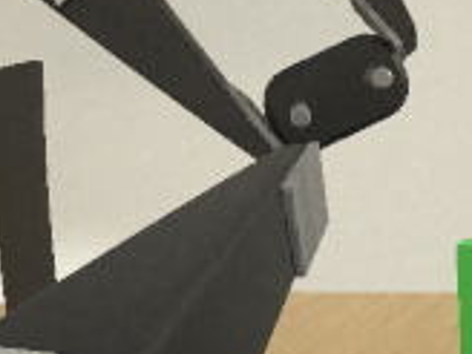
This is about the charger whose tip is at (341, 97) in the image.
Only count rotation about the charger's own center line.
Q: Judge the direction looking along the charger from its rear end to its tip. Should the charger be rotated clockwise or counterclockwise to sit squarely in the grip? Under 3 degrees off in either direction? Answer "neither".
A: clockwise
